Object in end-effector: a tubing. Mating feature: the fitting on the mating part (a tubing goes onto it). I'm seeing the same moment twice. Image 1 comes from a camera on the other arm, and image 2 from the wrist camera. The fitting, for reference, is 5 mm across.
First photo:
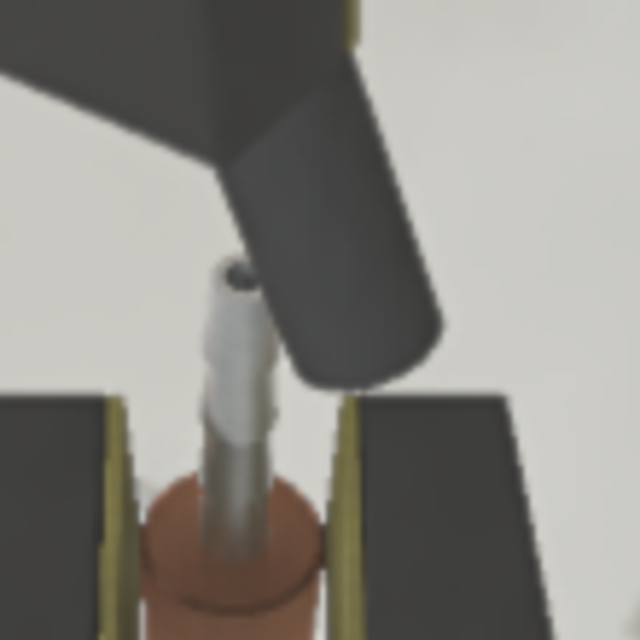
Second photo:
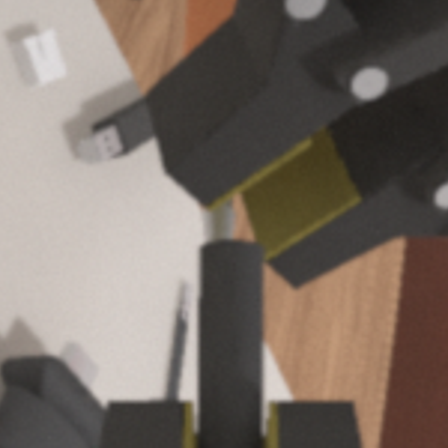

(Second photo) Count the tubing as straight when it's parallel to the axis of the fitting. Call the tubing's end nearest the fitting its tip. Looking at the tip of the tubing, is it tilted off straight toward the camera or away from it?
Toward
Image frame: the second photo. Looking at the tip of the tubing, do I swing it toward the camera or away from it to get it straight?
Away
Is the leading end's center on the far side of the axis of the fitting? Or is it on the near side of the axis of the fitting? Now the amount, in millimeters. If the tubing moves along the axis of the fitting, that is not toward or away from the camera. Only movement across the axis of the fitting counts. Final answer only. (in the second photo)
9 mm to the near side
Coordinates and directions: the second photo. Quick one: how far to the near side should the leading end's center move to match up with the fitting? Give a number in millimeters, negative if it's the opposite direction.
-9
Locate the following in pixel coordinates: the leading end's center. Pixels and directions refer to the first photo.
[369, 347]
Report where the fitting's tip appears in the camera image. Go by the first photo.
[245, 276]
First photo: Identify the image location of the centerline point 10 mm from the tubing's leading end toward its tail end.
[312, 191]
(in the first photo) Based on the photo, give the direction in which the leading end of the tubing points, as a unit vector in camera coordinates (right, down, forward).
[0.33, 0.76, 0.56]
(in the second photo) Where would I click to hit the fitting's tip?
[217, 280]
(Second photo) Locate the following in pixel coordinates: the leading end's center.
[231, 247]
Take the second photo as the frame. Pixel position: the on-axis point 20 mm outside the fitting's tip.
[216, 403]
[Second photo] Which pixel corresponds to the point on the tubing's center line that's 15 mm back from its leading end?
[231, 360]
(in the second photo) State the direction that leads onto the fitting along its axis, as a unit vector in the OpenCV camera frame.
[0.01, -0.89, 0.46]
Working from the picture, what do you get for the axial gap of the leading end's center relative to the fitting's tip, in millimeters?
2
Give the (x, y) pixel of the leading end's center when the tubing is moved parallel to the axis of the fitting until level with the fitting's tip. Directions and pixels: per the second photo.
[231, 236]
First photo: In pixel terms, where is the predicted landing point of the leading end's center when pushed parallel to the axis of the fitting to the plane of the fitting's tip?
[366, 370]
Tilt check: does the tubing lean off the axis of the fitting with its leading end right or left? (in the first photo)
Right
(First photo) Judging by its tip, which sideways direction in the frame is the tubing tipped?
Right
